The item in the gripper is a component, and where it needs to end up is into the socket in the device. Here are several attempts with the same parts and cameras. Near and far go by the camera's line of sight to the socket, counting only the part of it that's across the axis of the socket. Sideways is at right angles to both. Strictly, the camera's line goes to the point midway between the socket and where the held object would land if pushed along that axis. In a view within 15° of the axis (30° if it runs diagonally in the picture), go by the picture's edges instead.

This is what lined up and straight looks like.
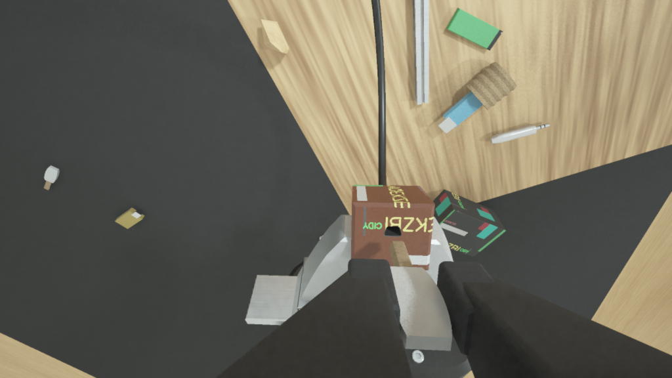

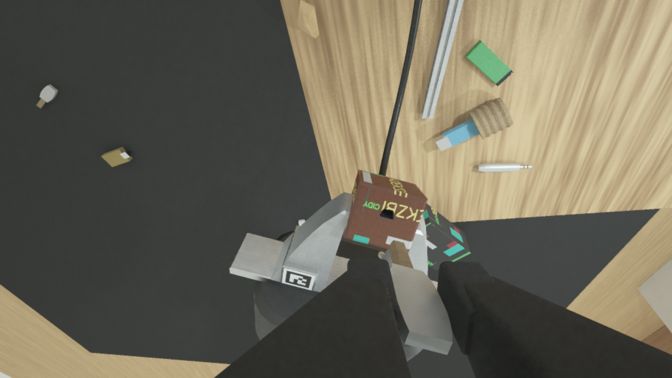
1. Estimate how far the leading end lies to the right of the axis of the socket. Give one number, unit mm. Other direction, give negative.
0.0

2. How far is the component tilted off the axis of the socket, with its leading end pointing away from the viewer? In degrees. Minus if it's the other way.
0

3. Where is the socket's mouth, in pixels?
(387, 214)

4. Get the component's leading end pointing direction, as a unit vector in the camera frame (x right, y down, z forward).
[0.06, -0.26, 0.96]

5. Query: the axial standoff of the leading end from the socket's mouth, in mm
25.3

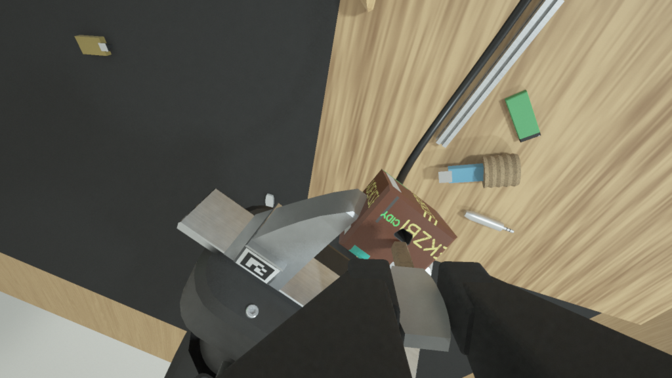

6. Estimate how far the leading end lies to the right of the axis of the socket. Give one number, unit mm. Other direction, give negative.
-2.1

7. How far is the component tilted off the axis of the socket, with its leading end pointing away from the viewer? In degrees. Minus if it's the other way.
1

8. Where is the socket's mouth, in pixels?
(404, 236)

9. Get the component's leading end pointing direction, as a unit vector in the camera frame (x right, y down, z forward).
[0.08, -0.26, 0.96]

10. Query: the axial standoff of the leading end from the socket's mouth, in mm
1.8

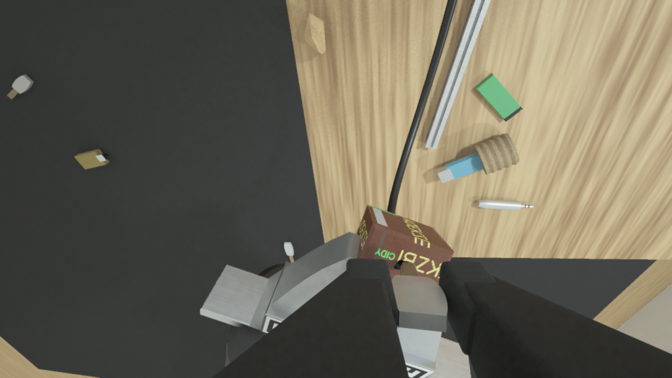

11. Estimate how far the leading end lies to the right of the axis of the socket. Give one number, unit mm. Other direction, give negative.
1.2

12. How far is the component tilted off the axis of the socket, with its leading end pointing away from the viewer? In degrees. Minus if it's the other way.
15

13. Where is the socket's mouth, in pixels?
(403, 266)

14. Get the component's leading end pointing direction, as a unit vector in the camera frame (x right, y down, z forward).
[0.18, 0.02, 0.98]

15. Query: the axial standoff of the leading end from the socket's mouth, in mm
3.4

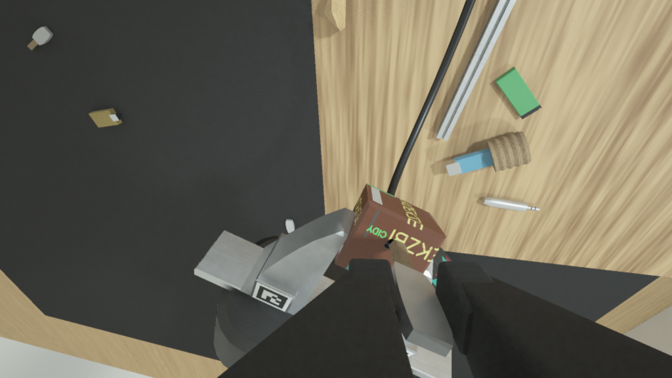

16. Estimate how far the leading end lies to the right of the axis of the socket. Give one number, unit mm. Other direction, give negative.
1.1

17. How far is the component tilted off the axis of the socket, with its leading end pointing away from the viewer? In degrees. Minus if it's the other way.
-2

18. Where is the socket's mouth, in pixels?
(394, 245)

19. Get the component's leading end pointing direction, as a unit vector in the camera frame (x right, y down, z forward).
[0.06, -0.26, 0.96]

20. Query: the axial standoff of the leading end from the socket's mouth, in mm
3.2

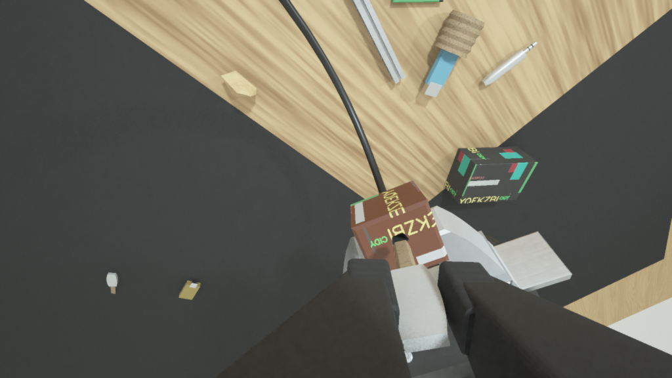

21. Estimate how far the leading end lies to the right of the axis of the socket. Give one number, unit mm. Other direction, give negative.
-0.2

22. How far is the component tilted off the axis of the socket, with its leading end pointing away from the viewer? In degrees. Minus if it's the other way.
3

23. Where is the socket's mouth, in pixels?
(399, 239)

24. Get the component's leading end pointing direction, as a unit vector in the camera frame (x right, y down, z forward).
[0.10, -0.26, 0.96]

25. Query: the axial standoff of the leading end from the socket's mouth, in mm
10.6

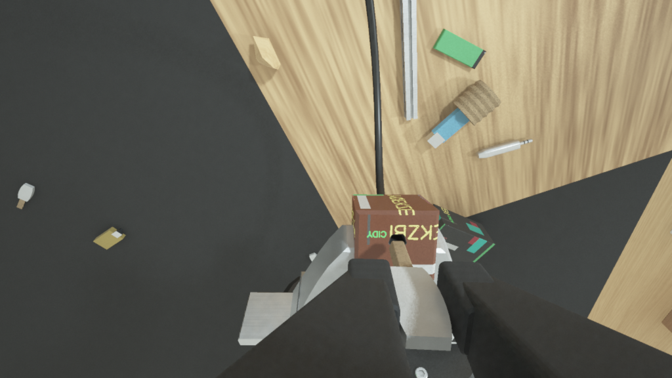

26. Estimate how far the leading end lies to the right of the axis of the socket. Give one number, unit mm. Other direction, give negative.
-0.8

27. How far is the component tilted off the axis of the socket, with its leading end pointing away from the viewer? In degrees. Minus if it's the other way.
-2

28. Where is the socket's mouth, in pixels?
(397, 239)

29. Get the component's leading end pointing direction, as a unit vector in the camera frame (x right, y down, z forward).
[0.06, -0.26, 0.96]

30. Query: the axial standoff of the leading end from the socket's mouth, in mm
6.8
